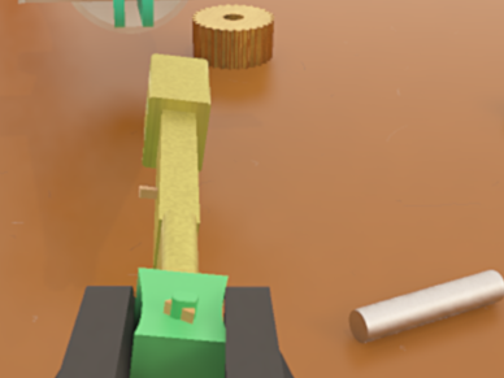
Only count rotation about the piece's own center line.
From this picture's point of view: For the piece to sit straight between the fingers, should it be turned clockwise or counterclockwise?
Counterclockwise

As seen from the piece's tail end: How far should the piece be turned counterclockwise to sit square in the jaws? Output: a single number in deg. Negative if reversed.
7.5

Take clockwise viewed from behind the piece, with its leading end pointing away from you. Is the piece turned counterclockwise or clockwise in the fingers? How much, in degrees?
7.5 degrees clockwise
